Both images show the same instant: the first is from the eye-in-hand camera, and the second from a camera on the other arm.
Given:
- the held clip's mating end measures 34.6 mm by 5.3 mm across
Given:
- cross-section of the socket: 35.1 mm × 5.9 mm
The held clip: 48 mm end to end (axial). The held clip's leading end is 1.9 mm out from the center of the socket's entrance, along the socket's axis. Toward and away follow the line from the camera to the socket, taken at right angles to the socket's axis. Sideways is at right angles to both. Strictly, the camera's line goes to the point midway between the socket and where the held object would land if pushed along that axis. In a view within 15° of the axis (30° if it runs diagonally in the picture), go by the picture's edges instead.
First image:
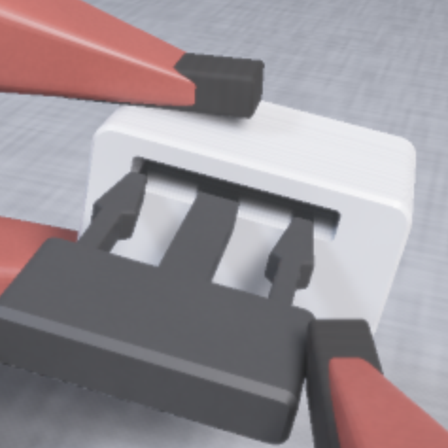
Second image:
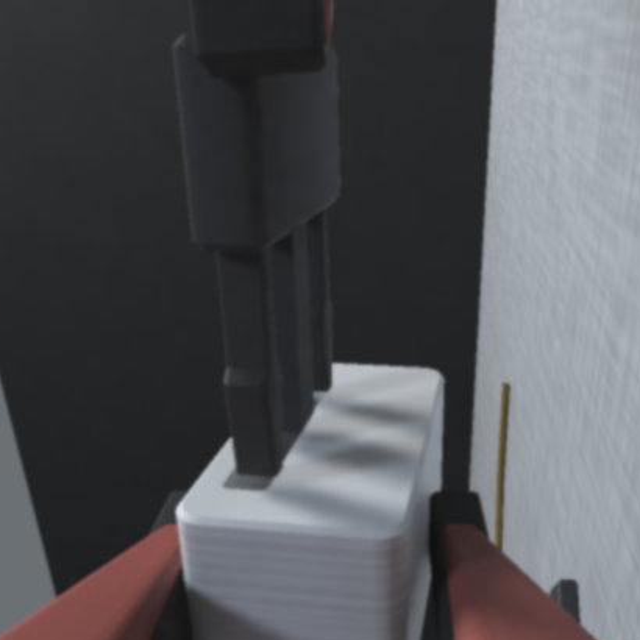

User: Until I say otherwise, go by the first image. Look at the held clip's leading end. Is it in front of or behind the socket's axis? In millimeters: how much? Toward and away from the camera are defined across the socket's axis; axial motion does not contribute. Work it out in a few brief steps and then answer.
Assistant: The first image: leading end at (216, 210), socket at (232, 198)
The second image: leading end at (290, 423), socket at (282, 429)
Let g be the gap along the axis, d the offset away from the first image's camera, and s the offset to the right in the first image
s ≈ -1.5 mm
In the first image it looks 2.8 mm out along the axis: 0.45 g + 0.89 d + 0.01 s = 2.8
In the second image it looks 0.8 mm out along the axis: 0.91 g - 0.2 d + 0.37 s = 0.8
Solving: g = 2.0 mm, d = 2.2 mm
=> 2.2 mm behind
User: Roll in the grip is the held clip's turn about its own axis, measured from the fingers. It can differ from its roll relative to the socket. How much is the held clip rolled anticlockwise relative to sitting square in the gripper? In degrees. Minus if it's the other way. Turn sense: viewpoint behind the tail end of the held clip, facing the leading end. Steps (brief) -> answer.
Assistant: Across its leading end, its midline runs from (125, 184) to (310, 236)
Square in the fingers, that would run from (124, 202) to (313, 218)
So it's rolled about 12° clockwise
=> -12
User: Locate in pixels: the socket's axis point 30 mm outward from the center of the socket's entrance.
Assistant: (189, 289)
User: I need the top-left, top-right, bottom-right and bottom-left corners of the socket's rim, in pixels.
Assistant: (132, 154), (342, 211), (333, 243), (127, 186)
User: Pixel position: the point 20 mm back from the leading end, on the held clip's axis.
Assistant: (188, 268)
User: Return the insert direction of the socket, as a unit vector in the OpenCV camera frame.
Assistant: [0.22, -0.44, 0.87]
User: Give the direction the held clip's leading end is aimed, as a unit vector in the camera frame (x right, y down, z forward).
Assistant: [0.22, -0.44, 0.87]
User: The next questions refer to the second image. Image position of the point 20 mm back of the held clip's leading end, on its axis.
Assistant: (282, 281)
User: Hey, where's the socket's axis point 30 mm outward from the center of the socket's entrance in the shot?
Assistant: (268, 215)
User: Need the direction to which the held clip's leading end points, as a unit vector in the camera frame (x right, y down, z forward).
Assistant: [0.00, 0.92, 0.40]
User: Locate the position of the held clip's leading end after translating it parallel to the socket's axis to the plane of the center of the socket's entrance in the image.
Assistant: (290, 436)
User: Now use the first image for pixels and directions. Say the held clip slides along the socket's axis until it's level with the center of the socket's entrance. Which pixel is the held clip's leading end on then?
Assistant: (219, 205)
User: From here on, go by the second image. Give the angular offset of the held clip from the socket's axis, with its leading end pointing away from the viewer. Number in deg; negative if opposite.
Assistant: 0
